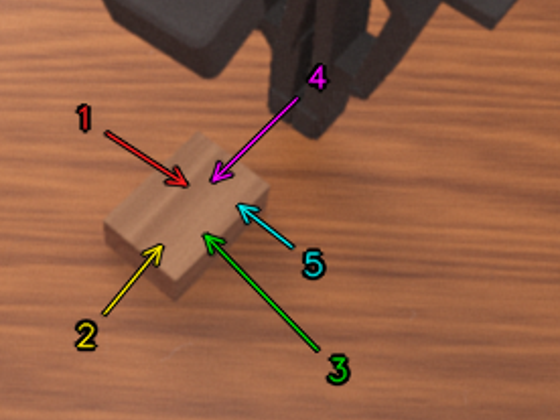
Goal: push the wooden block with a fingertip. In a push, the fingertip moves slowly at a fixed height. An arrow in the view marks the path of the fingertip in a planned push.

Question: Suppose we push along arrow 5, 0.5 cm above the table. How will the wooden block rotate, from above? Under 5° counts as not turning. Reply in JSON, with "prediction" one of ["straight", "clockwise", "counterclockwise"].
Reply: {"prediction": "counterclockwise"}
